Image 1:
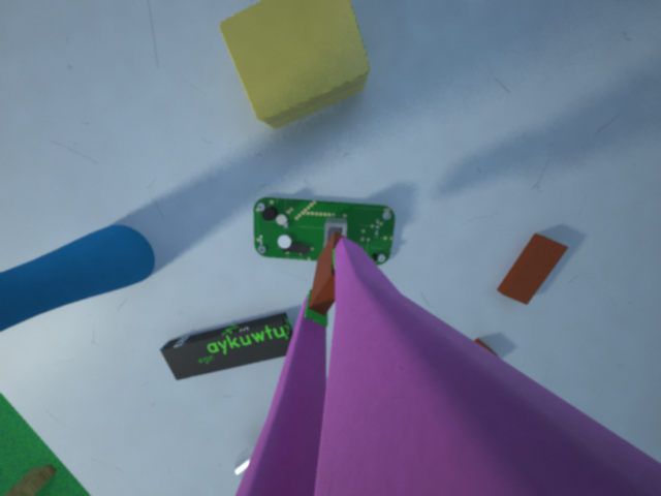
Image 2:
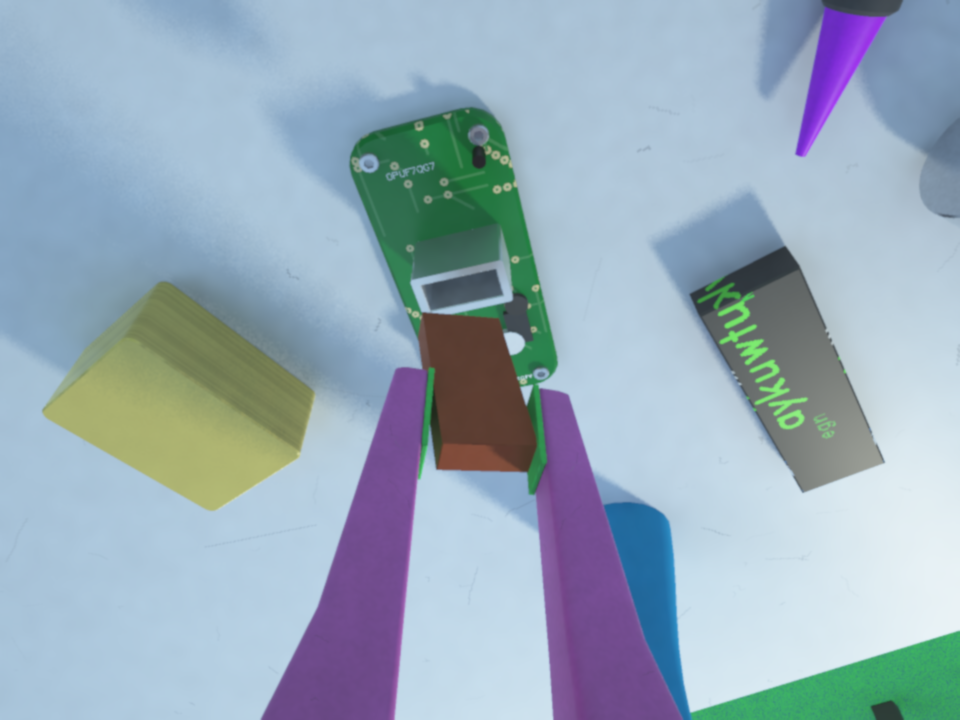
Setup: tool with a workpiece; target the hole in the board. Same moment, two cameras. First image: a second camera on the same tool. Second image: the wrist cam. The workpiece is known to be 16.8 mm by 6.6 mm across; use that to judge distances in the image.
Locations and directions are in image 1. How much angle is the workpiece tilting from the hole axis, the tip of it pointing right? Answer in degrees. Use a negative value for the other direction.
0
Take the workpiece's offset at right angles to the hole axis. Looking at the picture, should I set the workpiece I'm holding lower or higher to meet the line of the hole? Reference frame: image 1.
lower
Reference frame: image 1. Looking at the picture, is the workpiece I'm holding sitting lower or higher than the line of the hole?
higher
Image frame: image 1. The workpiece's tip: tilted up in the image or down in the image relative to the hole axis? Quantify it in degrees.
8 deg up
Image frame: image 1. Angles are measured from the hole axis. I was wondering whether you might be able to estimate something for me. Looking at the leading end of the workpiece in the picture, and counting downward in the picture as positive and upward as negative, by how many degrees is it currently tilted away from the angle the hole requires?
-8°
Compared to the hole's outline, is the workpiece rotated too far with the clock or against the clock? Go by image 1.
with
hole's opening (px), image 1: (334, 243)
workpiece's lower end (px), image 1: (332, 247)
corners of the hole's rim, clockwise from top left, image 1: (328, 226), (343, 227), (340, 259), (326, 258)
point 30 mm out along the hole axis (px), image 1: (332, 262)
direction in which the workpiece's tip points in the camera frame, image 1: [0.05, -0.42, 0.91]
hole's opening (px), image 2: (462, 290)
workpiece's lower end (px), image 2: (458, 327)
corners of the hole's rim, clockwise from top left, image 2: (420, 285), (495, 269), (502, 295), (430, 311)
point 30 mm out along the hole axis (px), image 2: (460, 377)
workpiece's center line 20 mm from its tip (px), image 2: (471, 385)
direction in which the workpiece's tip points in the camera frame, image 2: [-0.15, -0.60, 0.78]
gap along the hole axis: 12.2 mm
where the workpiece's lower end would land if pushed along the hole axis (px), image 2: (459, 295)
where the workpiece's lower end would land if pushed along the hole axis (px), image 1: (332, 241)
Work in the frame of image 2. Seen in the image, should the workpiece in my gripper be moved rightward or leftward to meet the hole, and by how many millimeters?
Rightward, 0.7 mm
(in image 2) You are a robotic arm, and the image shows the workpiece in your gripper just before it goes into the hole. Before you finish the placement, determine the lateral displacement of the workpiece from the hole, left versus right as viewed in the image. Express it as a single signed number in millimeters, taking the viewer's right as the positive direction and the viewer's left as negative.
-0.7 mm
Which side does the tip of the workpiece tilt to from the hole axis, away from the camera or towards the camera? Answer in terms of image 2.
away
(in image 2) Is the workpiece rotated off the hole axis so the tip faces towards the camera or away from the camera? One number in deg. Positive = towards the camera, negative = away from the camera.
-3
